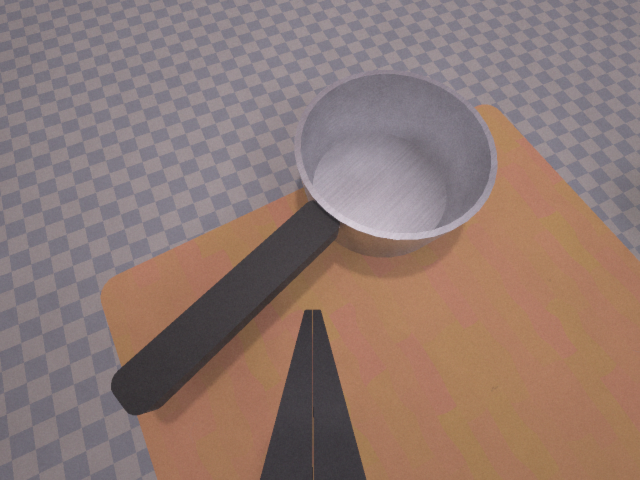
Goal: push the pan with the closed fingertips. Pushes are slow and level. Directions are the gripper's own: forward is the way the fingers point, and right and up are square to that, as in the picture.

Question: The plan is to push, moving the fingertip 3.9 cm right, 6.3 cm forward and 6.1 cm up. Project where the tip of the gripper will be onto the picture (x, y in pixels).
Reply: (379, 159)

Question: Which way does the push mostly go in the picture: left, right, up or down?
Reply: up

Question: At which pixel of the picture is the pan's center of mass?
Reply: (373, 185)

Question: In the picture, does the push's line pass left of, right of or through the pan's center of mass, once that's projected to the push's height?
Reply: Through it

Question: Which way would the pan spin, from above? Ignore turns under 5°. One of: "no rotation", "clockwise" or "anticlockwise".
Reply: no rotation

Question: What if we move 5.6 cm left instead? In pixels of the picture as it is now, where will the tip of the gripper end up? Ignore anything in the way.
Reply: (194, 315)

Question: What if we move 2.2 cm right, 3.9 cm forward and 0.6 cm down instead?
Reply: (348, 280)

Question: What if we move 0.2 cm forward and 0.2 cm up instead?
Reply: (312, 307)
